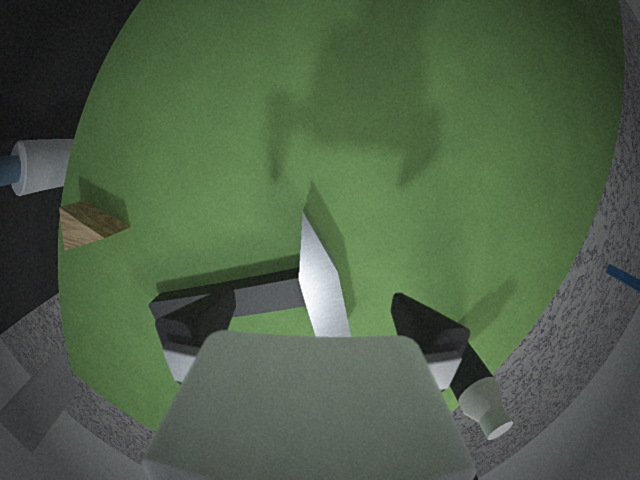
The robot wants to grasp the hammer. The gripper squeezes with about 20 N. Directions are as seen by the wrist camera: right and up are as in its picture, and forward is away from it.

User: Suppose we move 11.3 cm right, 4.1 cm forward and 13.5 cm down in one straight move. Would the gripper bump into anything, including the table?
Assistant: Yes.

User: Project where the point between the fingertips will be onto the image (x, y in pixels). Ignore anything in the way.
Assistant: (433, 417)

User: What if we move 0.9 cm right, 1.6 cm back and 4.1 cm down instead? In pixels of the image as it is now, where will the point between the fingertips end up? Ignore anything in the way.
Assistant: (329, 378)

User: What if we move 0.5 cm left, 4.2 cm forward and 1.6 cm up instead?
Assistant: (307, 266)

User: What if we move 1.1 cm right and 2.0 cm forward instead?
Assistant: (331, 294)

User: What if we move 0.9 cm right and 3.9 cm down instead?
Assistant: (328, 362)
